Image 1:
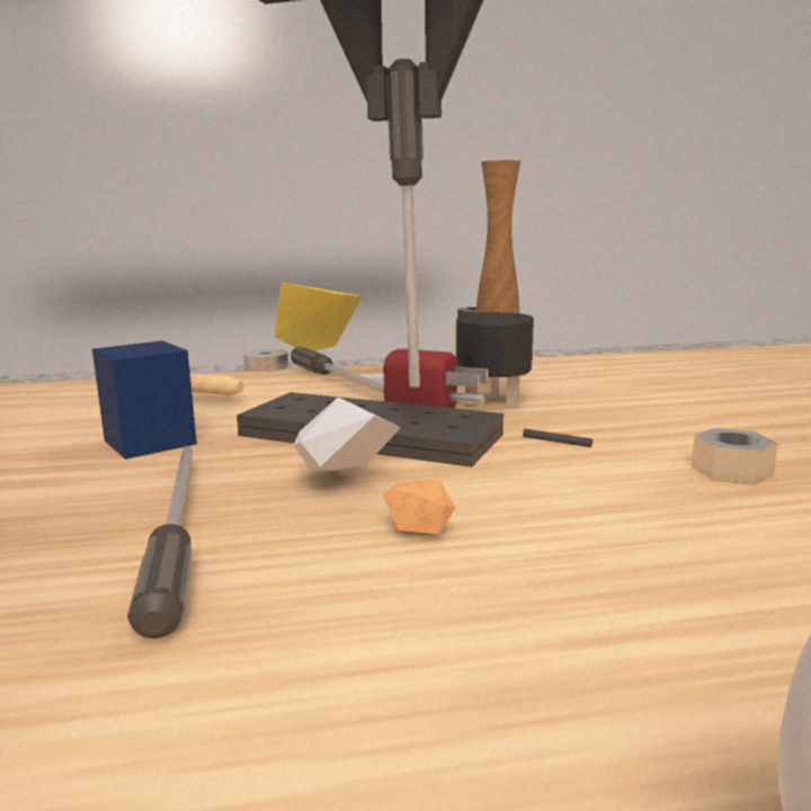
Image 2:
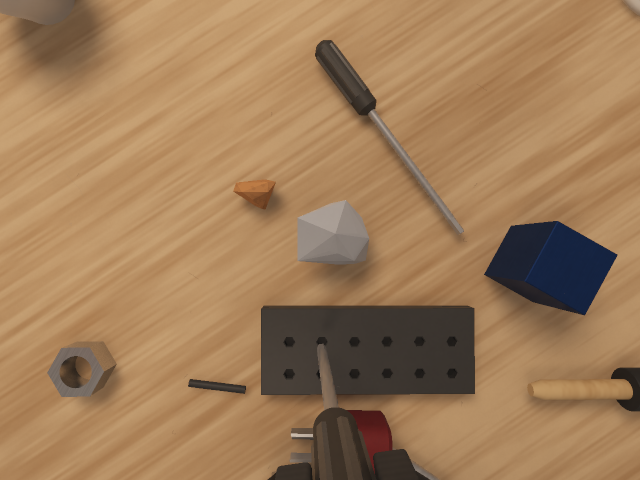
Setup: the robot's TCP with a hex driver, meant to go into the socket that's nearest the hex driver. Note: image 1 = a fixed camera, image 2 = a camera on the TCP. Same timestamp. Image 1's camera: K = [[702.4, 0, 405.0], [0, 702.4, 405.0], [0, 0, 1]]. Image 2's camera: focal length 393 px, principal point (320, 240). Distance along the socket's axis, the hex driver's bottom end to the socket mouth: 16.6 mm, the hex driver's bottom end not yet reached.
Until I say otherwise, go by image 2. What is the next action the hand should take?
Twist the hex driver 7 degrees clockwise, as seen from its rear end. Shift the hex driver 0.001 m right and 0.001 m down in the image. Then slide it straight in.
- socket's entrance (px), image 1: (414, 422)
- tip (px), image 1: (414, 386)
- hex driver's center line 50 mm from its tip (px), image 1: (410, 269)
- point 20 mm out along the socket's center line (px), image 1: (414, 378)
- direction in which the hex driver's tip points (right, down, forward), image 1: [0.04, 0.97, 0.25]
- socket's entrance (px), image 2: (322, 342)
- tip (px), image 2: (321, 347)
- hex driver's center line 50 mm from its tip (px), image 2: (327, 383)
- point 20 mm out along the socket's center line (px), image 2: (322, 352)
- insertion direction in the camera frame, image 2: [-0.01, 0.02, 1.00]
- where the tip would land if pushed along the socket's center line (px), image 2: (320, 339)
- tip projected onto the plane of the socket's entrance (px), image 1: (414, 423)
